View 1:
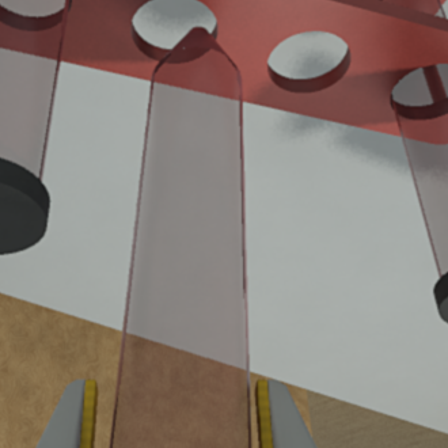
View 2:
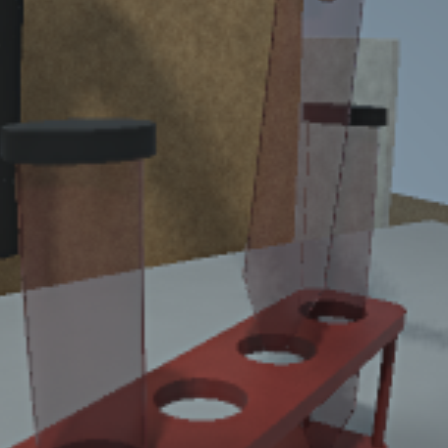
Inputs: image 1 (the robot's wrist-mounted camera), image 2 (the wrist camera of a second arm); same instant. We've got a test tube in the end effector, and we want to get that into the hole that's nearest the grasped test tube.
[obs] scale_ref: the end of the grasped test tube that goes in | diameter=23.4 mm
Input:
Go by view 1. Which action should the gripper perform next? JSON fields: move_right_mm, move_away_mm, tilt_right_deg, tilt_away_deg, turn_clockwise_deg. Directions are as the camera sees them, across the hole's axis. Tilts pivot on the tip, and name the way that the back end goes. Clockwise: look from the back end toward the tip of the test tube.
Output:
{"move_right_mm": -6.8, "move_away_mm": 0.3, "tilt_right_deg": 3, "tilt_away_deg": 4, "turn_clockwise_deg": 0}
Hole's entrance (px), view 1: (174, 31)
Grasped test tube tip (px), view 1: (198, 35)
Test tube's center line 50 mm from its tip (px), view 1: (192, 166)
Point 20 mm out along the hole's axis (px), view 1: (174, 81)
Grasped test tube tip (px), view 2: (274, 349)
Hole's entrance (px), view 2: (276, 347)
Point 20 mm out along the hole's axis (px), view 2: (280, 285)
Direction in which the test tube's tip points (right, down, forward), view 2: [-0.11, 0.94, 0.32]
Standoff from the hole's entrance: 2.1 mm
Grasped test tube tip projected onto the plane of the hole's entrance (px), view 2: (273, 356)
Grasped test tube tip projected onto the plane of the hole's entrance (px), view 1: (198, 30)
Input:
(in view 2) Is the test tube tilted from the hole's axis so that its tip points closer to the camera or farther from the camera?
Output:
Closer
